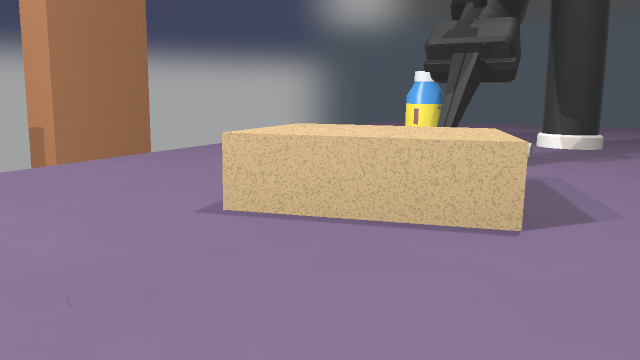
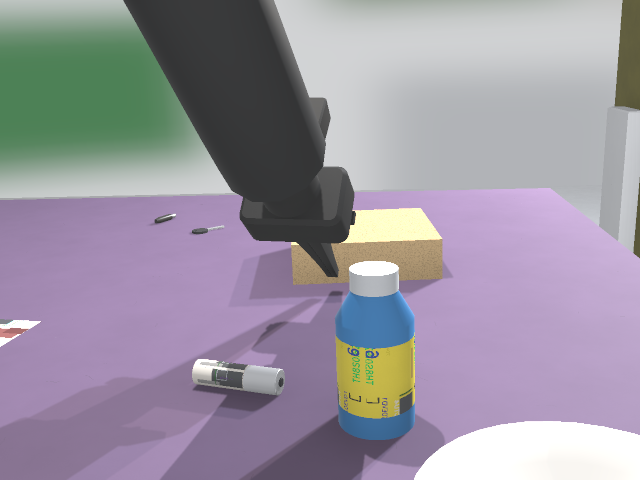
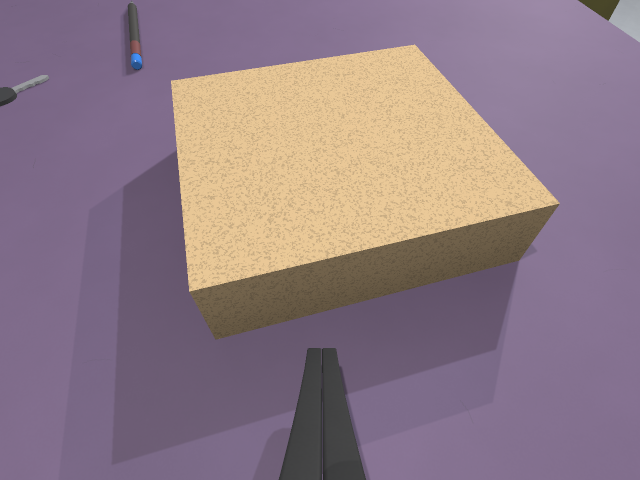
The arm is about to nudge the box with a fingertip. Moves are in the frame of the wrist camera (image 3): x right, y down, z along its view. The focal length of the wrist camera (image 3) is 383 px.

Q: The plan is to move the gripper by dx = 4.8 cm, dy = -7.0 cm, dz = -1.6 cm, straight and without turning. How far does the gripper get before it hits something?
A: All the way
